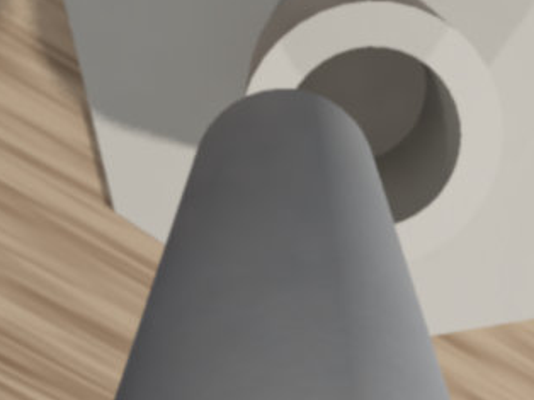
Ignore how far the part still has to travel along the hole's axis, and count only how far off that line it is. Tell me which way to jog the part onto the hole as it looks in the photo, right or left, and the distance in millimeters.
Right, 11.0 millimeters
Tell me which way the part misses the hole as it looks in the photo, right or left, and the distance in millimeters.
Left, 11.0 millimeters
